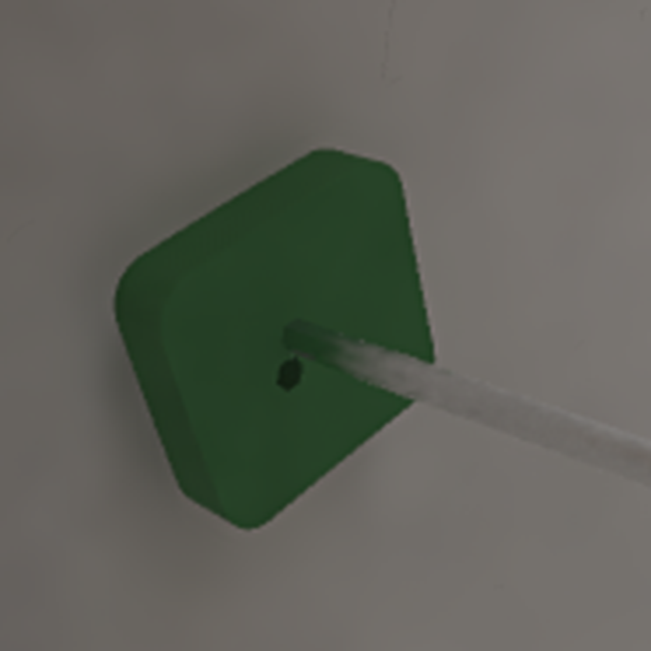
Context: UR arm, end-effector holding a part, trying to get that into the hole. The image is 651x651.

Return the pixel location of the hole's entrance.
(290, 373)
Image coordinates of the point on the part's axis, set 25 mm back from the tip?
(387, 368)
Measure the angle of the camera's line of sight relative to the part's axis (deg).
42
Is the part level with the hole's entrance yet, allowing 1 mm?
Yes
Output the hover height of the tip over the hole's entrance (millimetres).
0
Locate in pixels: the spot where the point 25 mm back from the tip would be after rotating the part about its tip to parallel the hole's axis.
(387, 374)
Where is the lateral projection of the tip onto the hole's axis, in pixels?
(291, 374)
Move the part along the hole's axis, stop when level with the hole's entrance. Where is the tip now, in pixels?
(292, 334)
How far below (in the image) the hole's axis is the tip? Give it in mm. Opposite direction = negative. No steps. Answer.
-7
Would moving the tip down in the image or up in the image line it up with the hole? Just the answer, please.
Down
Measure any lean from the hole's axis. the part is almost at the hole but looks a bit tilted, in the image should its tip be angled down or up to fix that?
its tip should be angled up.
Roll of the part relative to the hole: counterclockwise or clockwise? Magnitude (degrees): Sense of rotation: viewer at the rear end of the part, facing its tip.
Can't tell exactly from this view: somewhere between 8° clockwise and 25° counterclockwise. A closer look or another angle would help.
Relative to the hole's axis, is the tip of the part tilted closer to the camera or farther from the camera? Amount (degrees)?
2° farther
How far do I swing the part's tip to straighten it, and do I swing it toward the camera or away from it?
2°, toward the camera
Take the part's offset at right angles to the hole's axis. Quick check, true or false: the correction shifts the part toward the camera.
False
